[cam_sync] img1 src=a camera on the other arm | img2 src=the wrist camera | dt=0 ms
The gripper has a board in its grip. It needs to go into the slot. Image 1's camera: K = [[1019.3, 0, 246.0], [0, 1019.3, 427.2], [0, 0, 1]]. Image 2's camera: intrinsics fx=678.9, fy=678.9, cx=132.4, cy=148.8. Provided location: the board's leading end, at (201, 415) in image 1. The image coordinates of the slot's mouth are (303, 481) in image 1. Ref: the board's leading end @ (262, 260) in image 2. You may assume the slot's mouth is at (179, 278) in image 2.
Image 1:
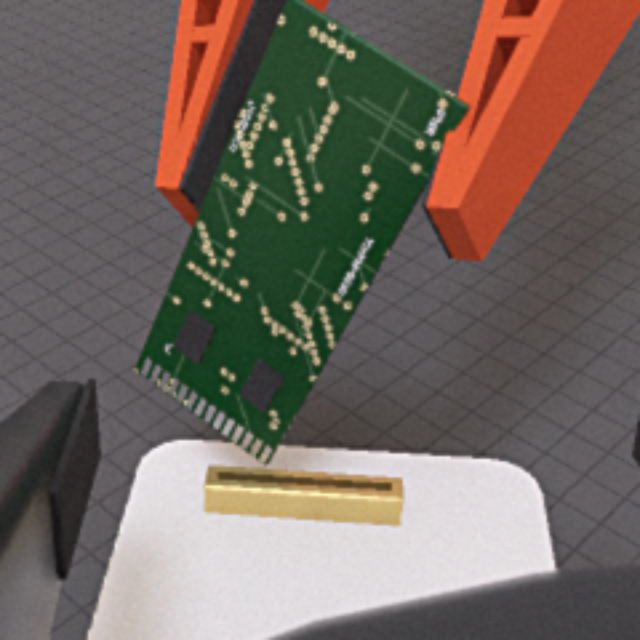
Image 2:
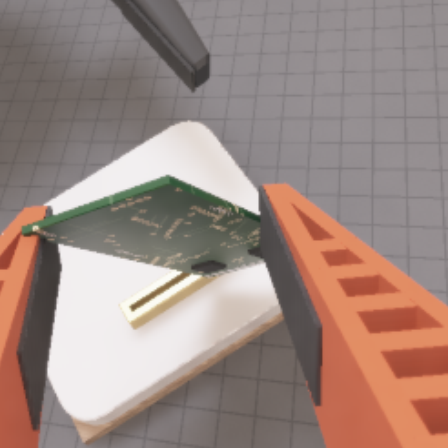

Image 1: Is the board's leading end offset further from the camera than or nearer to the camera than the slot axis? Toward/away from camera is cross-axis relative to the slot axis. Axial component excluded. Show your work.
Image 1: tip at (201, 415), slot at (303, 481)
Image 2: tip at (262, 260), slot at (179, 278)
Let g be the gap along the axis, d the offset away from image 1's camera, and s the offset to the right in image 1
s ≈ -17.5 mm
In image 1 it looks 10.6 mm out along the axis: 0.75 g + 0.66 d + 0.04 s = 10.6
In image 2 it looks -5.9 mm out along the axis: 0.36 g - 0.92 d - 0.15 s = -5.9
Solving: g = 5.1 mm, d = 11.3 mm
Answer: further

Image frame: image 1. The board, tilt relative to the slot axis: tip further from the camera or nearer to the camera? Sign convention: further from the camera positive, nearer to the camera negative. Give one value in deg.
+3

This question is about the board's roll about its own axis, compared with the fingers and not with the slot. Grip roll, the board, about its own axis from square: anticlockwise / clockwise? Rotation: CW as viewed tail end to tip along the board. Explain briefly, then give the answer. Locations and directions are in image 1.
Across its tip, its midline runs from (136, 368) to (267, 464)
Square in the fingers, that would run from (139, 366) to (264, 467)
So it's rolled about 4° anticlockwise
Answer: anticlockwise

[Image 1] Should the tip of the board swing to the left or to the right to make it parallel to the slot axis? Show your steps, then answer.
Tip at (201, 415)
50 mm back along its center line: (320, 170)
If it were straight, that would be at (189, 139)
The difference has a component of 130.8 px to the right
At about 6.95 px/mm, that's 130.8 / 6.95 = 18.8 mm
Its tail end leans asin(18.8 / 50) = 22° that way, so its tip points to the left
Answer: right

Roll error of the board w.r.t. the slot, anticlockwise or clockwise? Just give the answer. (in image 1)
clockwise

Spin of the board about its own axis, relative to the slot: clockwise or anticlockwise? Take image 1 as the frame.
clockwise
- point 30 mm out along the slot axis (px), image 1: (309, 330)
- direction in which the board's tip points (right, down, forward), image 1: [-0.37, 0.70, 0.61]
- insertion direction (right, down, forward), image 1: [0.01, 0.79, 0.62]
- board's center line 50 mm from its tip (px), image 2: (152, 226)
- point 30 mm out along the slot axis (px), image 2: (154, 232)
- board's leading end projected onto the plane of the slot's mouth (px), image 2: (263, 268)
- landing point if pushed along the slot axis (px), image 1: (202, 439)
